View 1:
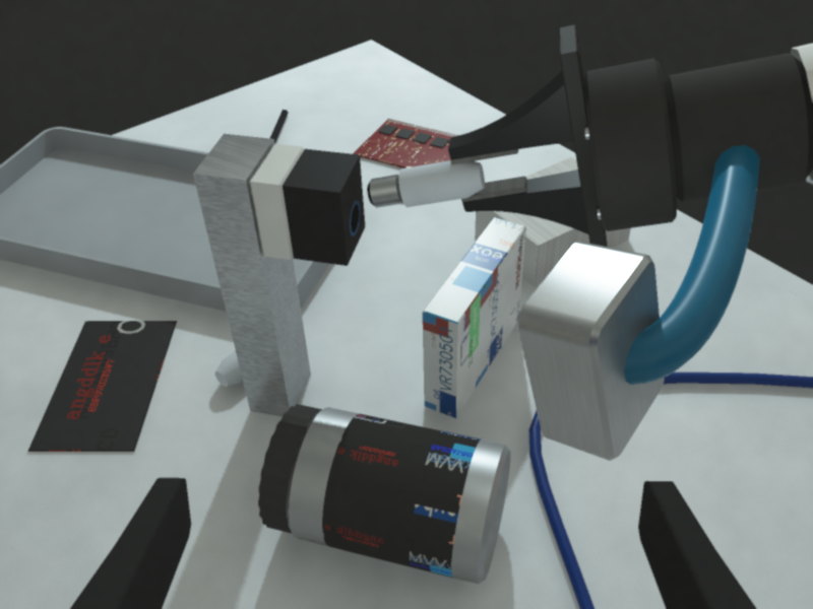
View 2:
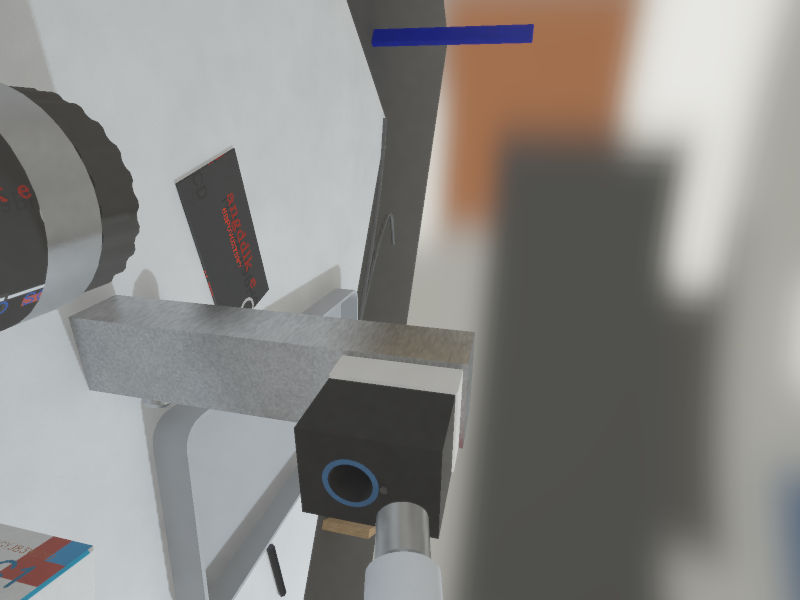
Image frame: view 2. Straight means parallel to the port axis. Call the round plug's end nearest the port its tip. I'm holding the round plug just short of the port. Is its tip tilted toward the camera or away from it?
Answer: Toward the camera.
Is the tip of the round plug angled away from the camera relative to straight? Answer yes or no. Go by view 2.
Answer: no
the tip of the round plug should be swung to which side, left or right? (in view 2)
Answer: right
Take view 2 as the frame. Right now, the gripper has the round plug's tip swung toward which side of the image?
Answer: Left
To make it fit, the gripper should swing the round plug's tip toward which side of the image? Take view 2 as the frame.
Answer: Right
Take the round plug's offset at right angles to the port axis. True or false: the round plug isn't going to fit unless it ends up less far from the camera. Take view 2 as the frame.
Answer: False
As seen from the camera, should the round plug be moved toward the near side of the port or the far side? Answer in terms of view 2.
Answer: far
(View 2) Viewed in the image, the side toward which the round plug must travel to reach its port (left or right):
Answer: Left
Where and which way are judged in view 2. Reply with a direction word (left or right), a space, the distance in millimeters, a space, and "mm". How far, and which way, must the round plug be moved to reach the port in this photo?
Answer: left 13.7 mm
